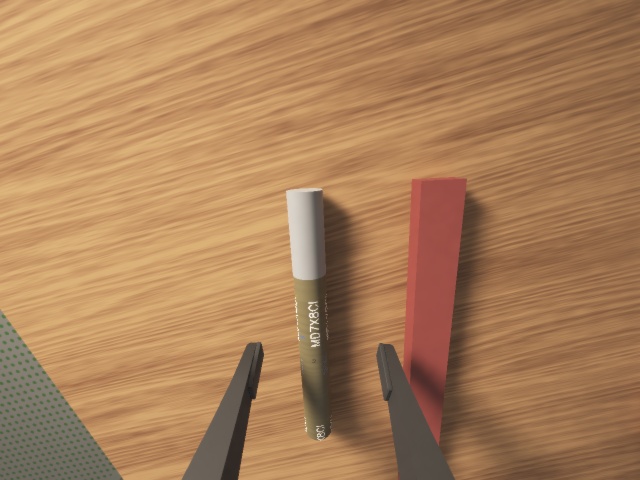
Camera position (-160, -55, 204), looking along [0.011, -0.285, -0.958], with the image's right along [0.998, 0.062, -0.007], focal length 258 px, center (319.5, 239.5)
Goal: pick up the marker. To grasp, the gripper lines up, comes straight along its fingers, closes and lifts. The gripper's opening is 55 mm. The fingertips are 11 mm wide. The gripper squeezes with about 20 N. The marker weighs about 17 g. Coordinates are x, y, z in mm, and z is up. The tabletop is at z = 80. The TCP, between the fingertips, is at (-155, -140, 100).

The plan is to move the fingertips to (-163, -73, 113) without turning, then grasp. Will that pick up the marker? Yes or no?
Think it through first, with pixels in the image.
Open fingertips: (232, 214) and (386, 216)
Their height above the table: 33 mm
Way in: clear.
Between the pads: nothing. They close 16 mm short of it.
Answer: No
